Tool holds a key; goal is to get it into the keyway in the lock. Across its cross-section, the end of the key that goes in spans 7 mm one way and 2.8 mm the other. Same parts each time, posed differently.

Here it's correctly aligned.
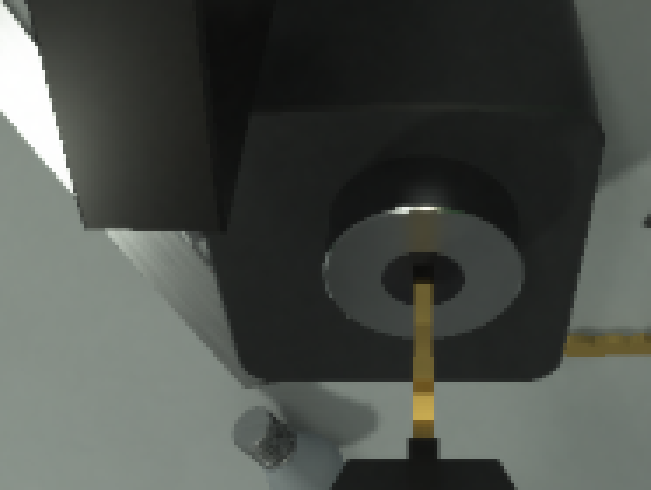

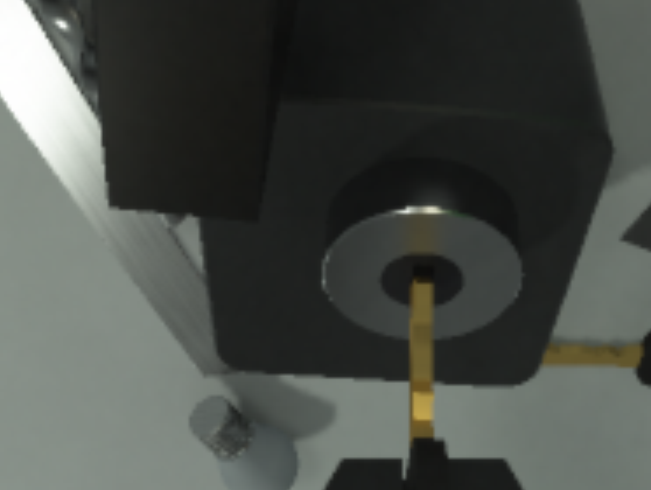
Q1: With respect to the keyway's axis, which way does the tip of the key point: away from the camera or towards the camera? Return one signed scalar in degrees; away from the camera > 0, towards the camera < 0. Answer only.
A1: 0

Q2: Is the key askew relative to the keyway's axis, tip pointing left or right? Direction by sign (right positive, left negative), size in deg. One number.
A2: 0

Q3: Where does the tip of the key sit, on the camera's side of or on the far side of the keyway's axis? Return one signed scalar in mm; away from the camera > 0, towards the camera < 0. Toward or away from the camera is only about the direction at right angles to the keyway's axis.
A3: 0.0

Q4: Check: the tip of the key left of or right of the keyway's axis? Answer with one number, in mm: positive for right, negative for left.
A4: -0.1
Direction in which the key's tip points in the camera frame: [0.00, -0.82, 0.57]

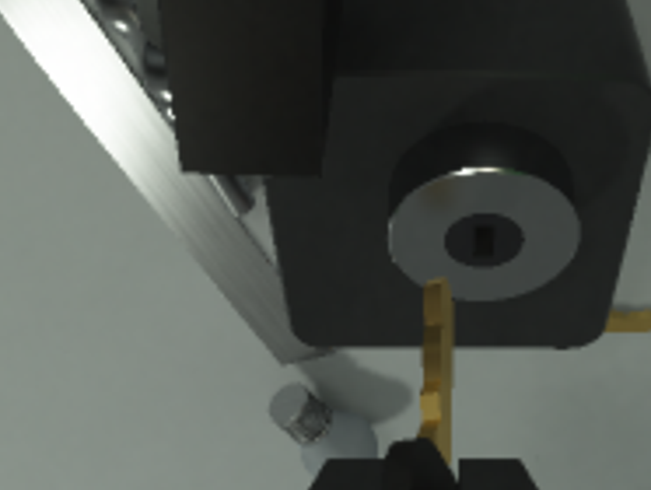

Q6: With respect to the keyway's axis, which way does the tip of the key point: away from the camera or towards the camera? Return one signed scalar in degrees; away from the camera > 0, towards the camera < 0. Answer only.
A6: 0

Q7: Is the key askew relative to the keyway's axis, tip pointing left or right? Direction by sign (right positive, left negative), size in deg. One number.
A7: 2

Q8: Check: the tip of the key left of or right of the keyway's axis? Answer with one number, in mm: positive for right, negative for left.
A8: -7.4
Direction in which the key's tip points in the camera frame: [0.04, -0.82, 0.57]

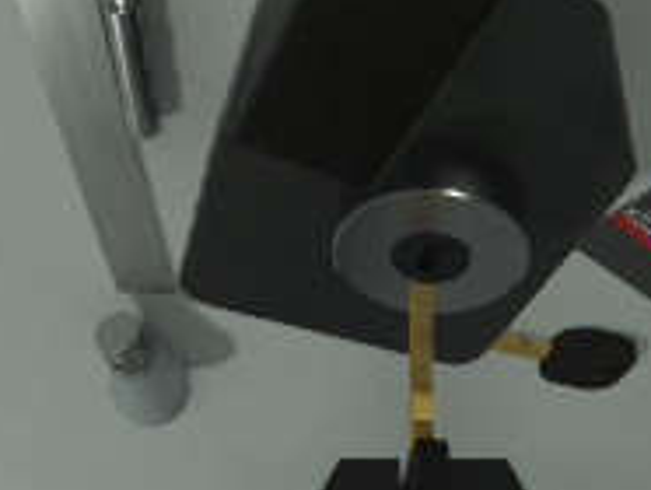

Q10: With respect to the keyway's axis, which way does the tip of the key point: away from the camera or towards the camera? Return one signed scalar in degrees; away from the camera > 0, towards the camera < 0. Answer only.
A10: 3

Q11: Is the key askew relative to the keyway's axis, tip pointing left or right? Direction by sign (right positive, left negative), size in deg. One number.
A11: -2

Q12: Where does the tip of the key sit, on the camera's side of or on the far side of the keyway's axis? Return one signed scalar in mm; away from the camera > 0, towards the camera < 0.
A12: -0.5

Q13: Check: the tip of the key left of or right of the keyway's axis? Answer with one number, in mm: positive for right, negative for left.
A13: -1.3
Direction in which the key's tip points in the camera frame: [0.00, -0.82, 0.57]

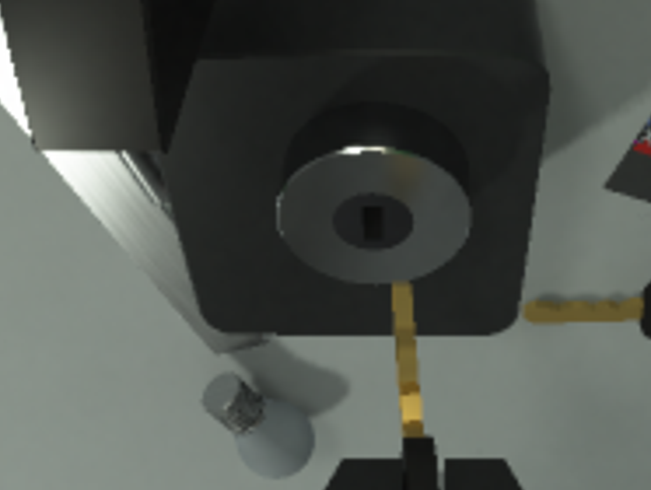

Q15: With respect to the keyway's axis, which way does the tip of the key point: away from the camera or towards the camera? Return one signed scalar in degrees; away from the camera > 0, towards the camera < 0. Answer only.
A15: 1

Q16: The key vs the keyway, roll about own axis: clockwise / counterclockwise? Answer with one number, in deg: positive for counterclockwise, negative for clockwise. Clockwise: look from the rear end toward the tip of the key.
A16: -1

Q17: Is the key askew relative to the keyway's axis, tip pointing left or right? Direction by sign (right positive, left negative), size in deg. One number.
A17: -4

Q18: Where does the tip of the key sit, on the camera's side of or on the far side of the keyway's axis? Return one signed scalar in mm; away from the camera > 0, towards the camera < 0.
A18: 4.0

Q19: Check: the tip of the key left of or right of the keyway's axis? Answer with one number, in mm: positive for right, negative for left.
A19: 4.7
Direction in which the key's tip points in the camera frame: [-0.07, -0.81, 0.58]

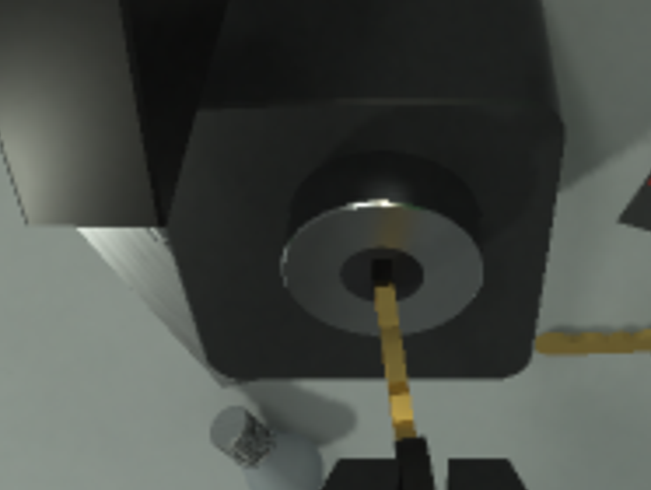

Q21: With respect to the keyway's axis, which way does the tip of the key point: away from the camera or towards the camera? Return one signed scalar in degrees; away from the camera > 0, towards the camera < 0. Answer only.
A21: 1

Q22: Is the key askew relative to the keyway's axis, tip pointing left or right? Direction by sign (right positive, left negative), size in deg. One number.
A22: -8

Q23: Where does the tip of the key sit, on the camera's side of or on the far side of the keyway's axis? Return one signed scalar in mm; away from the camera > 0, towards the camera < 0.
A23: 1.9

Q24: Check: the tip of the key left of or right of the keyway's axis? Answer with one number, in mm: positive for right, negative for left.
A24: 0.2
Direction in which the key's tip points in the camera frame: [-0.13, -0.81, 0.57]

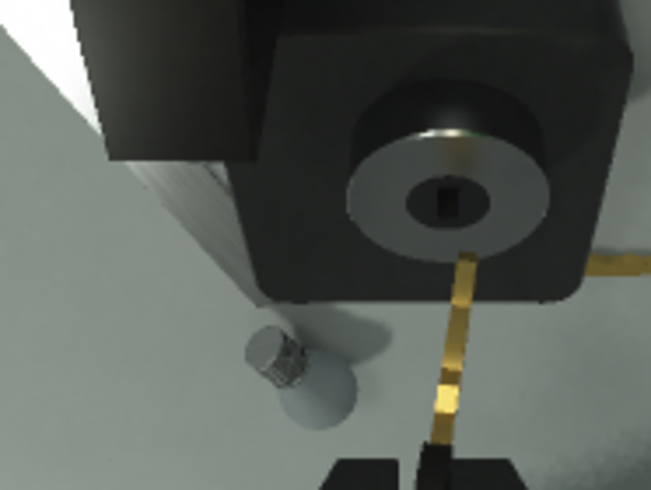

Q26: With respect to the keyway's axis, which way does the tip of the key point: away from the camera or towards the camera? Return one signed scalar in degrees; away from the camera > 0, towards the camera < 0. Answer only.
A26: -5

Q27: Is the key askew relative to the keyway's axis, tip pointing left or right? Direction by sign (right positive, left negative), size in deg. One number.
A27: 9

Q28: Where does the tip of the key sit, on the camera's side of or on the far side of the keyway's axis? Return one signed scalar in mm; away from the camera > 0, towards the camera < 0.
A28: 1.6

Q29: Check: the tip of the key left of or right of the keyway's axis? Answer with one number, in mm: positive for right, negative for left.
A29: 2.9
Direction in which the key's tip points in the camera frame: [0.15, -0.91, 0.40]

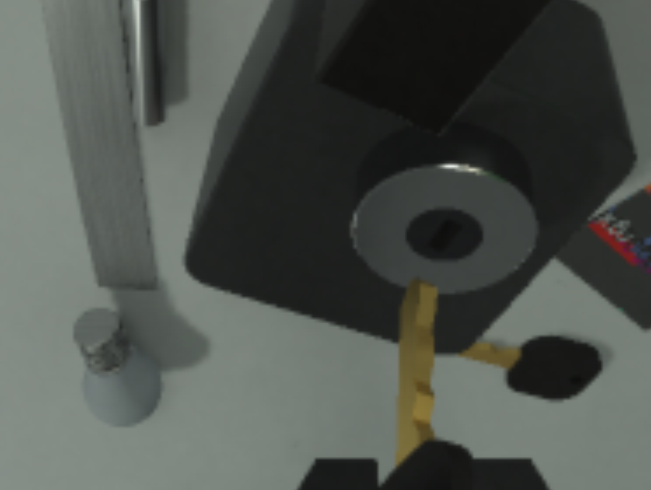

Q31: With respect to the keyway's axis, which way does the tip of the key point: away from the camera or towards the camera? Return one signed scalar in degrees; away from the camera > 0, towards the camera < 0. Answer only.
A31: 0

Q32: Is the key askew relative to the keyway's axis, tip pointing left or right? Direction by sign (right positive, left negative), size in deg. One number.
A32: 0

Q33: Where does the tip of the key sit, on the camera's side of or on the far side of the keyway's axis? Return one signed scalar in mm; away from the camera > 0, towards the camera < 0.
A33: -3.6

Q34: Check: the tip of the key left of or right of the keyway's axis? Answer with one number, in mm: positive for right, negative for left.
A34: -4.1
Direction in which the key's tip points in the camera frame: [0.01, -0.82, 0.58]
